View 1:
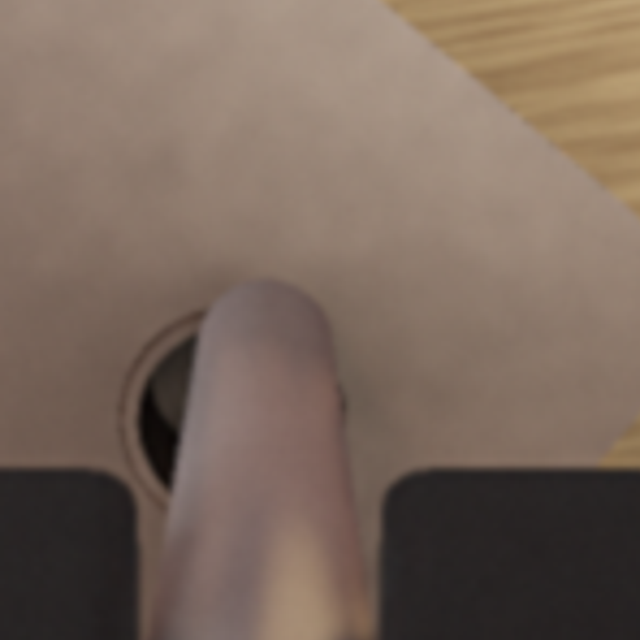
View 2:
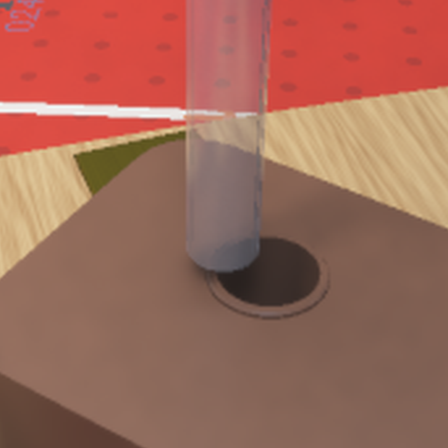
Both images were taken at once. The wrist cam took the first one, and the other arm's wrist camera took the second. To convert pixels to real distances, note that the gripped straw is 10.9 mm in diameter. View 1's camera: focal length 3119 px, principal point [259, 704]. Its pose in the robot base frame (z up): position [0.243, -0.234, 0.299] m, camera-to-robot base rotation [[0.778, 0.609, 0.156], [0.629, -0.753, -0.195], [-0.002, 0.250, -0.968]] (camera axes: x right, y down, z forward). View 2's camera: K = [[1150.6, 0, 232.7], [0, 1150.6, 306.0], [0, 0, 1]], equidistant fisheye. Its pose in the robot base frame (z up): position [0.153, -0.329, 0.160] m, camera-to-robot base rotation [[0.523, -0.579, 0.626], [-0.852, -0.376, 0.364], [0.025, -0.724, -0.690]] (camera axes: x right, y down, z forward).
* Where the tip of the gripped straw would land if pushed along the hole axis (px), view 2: [222, 261]
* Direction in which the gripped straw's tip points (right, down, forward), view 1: [0.00, -0.25, 0.97]

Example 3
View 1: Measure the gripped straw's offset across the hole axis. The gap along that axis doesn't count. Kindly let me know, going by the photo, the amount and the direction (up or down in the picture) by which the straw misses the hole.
Up, 6.6 mm
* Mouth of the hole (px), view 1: [232, 422]
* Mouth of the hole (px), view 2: [268, 270]
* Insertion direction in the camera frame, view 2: [-0.02, 0.72, 0.69]
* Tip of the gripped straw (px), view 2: [222, 246]
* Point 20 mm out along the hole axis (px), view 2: [274, 163]
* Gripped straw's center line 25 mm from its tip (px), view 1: [265, 394]
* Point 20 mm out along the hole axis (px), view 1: [229, 464]
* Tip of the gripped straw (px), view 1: [266, 346]

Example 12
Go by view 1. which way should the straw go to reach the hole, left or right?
left

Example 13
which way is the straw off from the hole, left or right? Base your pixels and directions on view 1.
right
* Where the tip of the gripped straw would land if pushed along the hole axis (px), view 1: [266, 342]
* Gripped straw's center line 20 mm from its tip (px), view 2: [225, 137]
